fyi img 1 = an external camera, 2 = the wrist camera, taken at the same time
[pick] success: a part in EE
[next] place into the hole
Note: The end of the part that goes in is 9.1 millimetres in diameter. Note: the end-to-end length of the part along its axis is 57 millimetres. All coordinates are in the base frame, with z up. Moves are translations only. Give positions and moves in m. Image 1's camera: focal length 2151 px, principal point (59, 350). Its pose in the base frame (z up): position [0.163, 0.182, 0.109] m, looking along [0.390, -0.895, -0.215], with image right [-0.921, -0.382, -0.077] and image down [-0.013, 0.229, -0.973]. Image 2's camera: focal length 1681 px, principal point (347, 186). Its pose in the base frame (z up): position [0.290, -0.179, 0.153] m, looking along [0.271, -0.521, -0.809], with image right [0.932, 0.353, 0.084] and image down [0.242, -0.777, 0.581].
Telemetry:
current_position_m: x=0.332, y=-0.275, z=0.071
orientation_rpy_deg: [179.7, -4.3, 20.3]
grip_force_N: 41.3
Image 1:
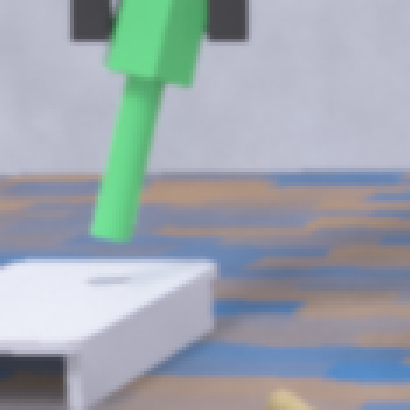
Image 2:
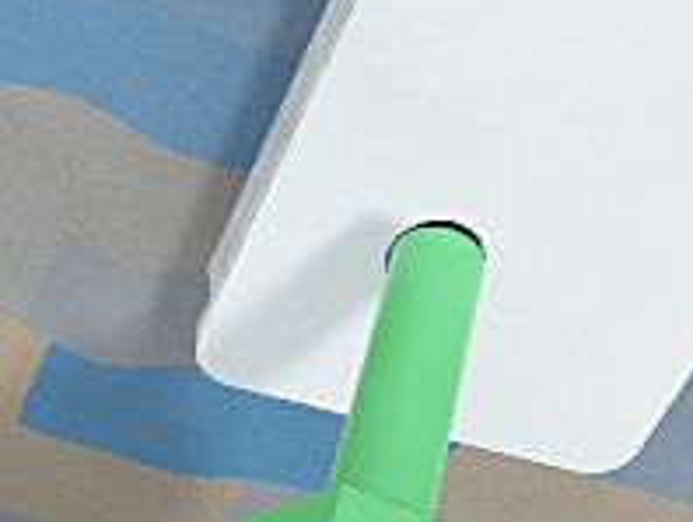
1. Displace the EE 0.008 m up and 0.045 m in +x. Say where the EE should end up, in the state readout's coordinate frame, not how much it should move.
x=0.377, y=-0.275, z=0.079
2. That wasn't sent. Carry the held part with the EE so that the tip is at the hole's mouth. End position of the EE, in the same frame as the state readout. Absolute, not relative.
x=0.336, y=-0.283, z=0.060
